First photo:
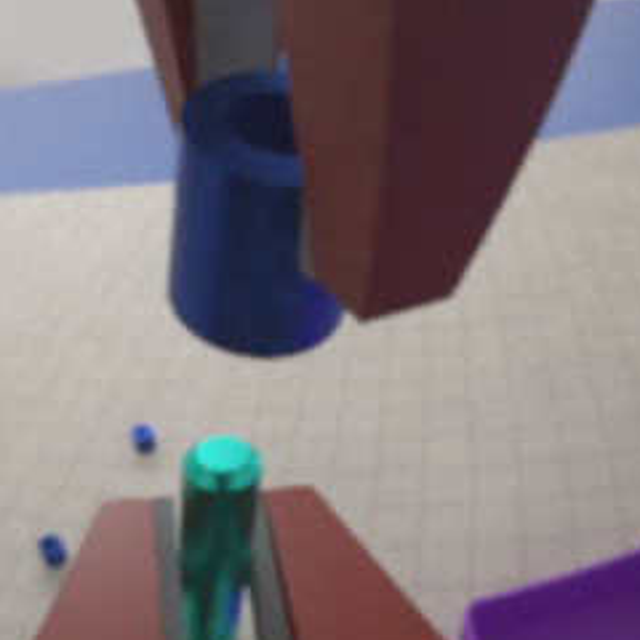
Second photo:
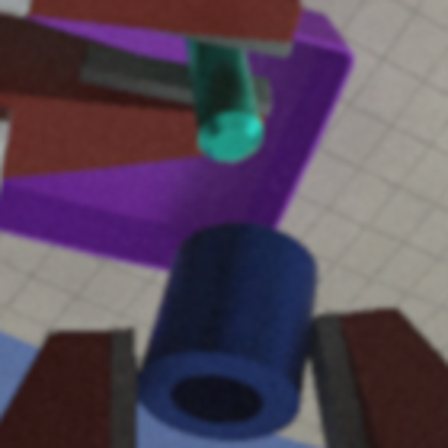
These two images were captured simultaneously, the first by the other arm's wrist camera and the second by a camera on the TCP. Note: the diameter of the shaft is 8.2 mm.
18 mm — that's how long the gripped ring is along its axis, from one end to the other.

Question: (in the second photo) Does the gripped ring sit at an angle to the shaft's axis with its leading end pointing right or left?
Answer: right
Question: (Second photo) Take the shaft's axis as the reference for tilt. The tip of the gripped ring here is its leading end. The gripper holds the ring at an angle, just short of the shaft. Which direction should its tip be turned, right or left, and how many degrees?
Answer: Left, 15 degrees
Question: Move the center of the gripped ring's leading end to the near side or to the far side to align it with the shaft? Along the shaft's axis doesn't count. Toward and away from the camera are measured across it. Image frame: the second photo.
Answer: near side
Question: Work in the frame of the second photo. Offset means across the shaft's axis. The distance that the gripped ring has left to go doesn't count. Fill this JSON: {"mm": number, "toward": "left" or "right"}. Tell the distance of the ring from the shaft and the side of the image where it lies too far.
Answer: {"mm": 0.8, "toward": "left"}
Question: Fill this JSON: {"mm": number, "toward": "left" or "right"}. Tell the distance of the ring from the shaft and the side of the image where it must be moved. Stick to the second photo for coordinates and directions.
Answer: {"mm": 0.8, "toward": "right"}
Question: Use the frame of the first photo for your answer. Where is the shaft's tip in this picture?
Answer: (223, 452)
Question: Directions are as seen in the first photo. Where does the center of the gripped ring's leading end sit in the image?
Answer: (257, 292)
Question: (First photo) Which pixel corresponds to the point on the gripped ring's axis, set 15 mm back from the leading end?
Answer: (282, 149)
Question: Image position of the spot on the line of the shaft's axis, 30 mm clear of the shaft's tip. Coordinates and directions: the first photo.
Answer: (234, 174)
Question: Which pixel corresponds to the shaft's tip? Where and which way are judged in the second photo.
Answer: (231, 145)
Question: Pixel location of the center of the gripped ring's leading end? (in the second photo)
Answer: (245, 270)
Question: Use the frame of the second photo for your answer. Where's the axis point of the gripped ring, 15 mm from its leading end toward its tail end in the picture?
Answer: (221, 379)
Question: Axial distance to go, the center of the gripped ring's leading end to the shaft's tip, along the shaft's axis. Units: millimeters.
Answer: 18.7 mm
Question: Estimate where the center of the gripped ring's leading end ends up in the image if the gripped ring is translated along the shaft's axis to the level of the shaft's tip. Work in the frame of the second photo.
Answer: (227, 158)
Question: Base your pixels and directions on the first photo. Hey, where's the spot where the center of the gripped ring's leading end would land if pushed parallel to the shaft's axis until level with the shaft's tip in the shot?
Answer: (246, 450)
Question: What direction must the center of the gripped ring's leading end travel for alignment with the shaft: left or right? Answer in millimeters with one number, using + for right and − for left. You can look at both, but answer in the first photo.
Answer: -2.3
